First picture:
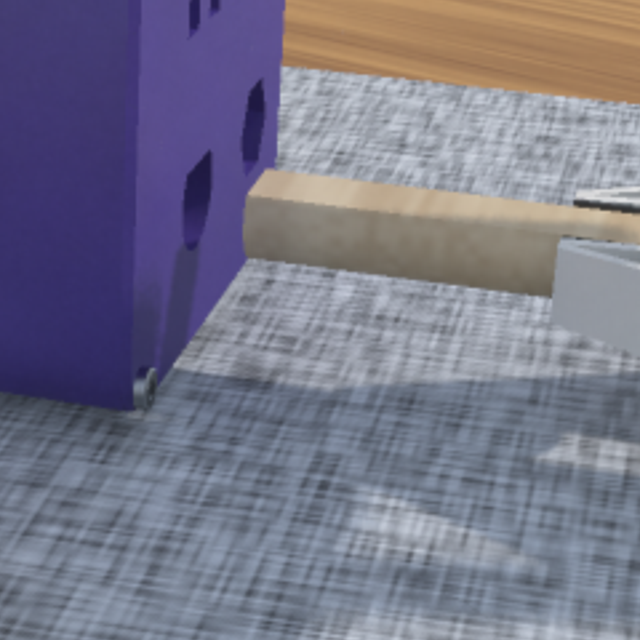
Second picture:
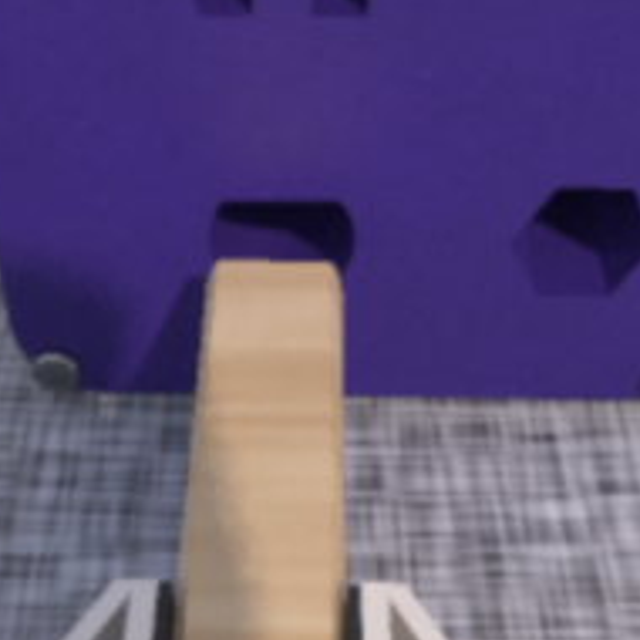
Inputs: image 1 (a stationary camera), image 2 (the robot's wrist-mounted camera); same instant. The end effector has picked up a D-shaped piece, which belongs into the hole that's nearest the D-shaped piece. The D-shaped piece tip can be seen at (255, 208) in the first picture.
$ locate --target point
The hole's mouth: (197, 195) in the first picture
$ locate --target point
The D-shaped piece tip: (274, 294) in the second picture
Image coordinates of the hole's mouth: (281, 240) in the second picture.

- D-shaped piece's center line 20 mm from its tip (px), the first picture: (389, 225)
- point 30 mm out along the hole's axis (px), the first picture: (397, 221)
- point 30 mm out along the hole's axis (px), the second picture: (274, 419)
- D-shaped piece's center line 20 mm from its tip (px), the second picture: (269, 417)
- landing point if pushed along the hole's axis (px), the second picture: (276, 245)
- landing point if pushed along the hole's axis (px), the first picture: (196, 201)

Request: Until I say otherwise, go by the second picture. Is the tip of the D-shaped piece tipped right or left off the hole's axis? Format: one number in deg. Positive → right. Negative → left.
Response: 0

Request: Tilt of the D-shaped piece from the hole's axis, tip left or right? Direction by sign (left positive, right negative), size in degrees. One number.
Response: 0

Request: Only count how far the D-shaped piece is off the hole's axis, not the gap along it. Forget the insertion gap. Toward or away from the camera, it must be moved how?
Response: Toward the camera

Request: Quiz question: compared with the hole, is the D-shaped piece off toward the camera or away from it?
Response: Away from it

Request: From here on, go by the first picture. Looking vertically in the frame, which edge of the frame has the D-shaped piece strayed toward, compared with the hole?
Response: The bottom edge

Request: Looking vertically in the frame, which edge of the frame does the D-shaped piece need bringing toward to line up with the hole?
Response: The top edge
